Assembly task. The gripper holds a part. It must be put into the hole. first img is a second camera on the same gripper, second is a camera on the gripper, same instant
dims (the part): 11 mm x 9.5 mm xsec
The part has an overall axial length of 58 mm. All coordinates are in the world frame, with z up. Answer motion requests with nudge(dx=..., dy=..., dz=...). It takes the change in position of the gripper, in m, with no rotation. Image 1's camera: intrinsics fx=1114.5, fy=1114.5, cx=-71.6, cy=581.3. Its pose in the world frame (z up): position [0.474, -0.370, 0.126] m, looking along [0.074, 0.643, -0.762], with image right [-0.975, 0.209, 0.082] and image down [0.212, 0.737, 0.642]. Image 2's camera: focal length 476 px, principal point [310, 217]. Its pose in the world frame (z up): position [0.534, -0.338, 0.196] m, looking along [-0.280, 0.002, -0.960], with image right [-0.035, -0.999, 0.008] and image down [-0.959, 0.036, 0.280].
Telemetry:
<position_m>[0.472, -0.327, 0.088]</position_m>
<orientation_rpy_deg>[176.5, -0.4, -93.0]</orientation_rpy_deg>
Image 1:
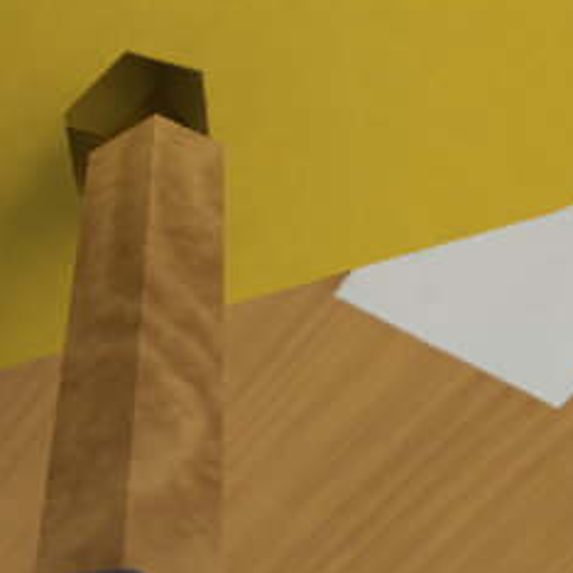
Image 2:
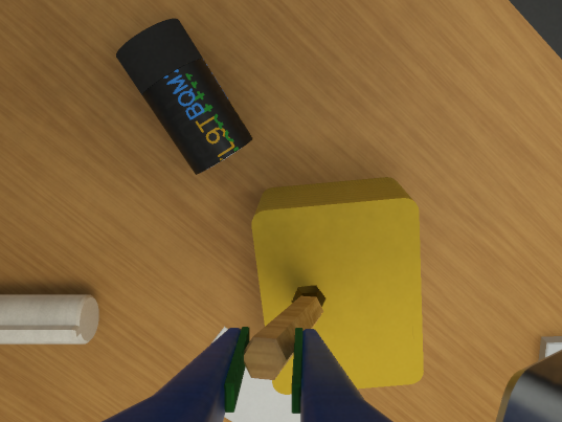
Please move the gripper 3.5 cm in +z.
nudge(dx=0.000, dy=0.000, dz=0.035)
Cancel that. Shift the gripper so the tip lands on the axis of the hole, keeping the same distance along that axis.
nudge(dx=-0.001, dy=0.000, dz=0.000)
